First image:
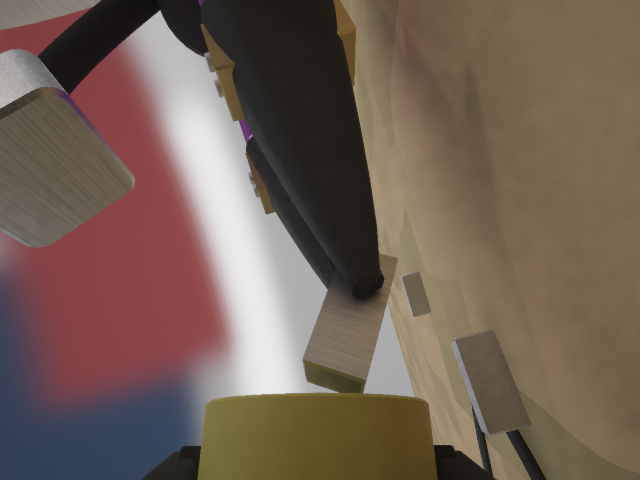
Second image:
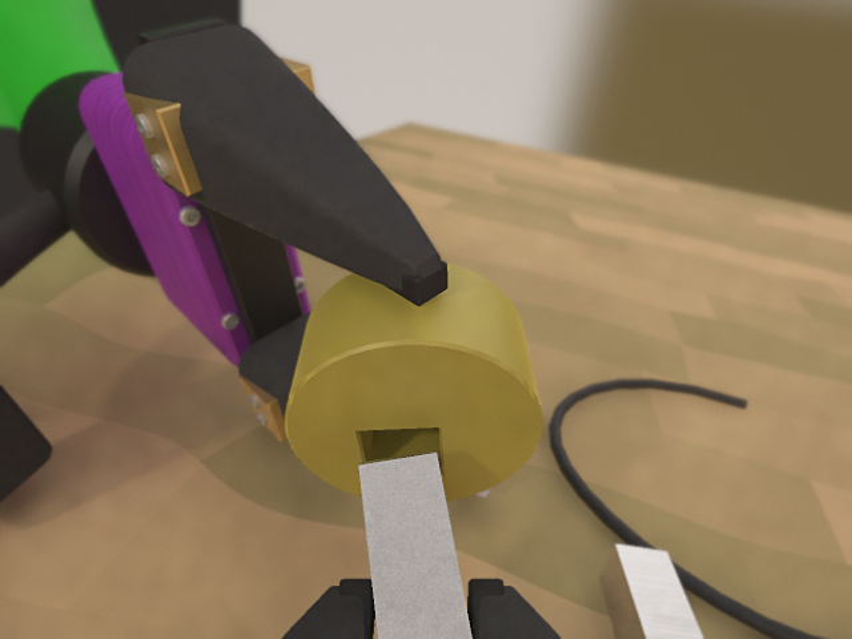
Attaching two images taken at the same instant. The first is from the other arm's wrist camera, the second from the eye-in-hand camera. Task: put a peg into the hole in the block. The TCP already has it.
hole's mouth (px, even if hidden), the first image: (342, 402)
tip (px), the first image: (332, 382)
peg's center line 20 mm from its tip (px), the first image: (357, 302)
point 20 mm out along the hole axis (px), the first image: (339, 310)
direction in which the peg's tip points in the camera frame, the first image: [-0.32, 0.78, -0.54]
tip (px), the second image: (397, 466)
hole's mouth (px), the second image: (402, 455)
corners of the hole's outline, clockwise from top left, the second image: (358, 432), (438, 429), (441, 475), (368, 478)
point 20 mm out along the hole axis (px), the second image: (399, 558)
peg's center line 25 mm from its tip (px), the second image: (421, 621)
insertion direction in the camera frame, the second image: [0.00, -0.65, 0.76]
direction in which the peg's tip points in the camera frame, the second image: [-0.17, -0.85, 0.50]
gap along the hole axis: 4.0 mm
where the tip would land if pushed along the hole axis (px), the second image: (398, 448)
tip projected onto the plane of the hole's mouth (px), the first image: (333, 402)

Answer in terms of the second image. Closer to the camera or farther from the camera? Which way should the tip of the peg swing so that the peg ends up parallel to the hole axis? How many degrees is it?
farther, 18 deg

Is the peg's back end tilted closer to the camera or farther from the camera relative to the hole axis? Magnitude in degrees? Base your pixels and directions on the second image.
farther, 18 deg

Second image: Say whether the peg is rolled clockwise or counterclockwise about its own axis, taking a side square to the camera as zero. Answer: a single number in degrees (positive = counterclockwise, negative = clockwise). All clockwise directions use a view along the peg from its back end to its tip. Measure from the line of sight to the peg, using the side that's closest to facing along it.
-2

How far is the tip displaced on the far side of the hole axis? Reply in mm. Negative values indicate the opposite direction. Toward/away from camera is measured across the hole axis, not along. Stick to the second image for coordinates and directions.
-2.0

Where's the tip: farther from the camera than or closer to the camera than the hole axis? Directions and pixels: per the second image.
closer

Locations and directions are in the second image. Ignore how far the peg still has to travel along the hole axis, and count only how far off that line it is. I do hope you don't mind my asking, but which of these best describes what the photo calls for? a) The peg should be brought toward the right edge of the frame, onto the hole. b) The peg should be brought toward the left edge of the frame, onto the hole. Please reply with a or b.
a

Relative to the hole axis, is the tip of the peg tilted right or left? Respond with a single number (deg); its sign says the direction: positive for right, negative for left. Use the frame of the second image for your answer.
-11

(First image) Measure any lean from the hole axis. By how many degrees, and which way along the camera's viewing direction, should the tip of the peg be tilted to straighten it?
10° away from the camera

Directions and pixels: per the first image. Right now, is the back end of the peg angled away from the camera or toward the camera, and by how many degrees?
Away from the camera, 10 degrees
